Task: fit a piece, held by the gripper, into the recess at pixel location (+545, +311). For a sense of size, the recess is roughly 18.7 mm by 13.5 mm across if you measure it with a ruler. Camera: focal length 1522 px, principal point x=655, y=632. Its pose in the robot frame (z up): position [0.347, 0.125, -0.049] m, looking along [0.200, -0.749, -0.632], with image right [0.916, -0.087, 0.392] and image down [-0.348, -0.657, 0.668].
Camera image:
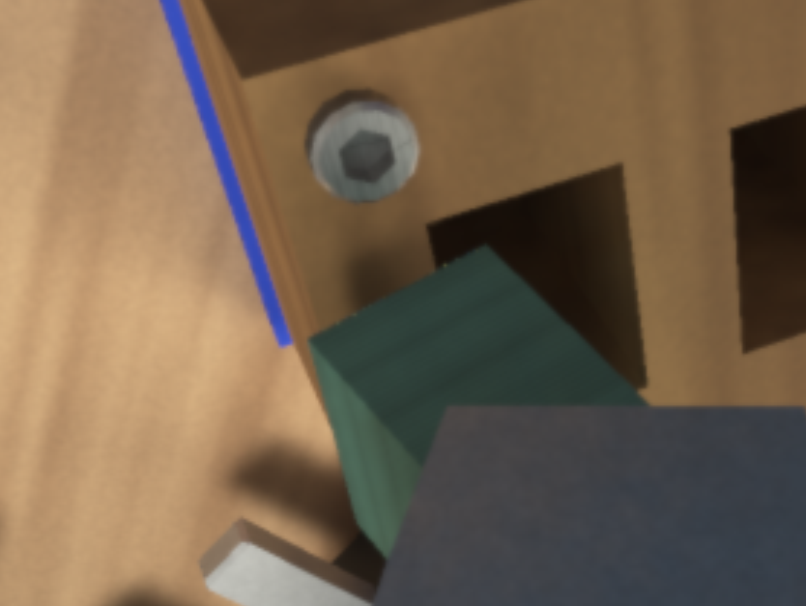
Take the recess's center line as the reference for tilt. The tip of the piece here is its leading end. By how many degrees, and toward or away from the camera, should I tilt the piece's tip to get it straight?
13 degrees, away from the camera.
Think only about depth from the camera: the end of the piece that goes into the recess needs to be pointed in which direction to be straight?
Away from the camera
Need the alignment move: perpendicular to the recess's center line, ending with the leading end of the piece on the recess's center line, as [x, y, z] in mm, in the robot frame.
[10.6, 0.0, 0.0]
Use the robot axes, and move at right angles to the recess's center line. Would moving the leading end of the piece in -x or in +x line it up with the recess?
+x
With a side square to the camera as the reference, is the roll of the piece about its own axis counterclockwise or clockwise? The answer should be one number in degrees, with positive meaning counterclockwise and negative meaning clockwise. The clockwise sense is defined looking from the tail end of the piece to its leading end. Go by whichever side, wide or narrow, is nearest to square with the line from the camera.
-21
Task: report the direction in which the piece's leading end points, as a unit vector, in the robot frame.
[-0.25, 0.17, -0.95]
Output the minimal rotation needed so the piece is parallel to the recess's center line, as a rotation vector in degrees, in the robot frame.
[-10, -14, 0]
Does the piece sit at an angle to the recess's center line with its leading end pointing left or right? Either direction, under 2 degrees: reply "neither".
left
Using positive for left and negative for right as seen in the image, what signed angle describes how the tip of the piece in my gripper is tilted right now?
11°
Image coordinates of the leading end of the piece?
x=411, y=384
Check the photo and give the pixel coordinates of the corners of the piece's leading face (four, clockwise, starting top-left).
x=313, y=334, x=469, y=252, x=493, y=426, x=358, y=503
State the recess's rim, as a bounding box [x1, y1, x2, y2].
[425, 162, 648, 446]
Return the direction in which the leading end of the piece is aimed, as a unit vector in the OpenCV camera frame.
[-0.62, -0.66, 0.43]
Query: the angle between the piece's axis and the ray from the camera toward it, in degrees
52
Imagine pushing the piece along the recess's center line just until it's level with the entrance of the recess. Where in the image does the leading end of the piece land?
x=398, y=359
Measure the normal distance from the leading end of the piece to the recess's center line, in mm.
10.6
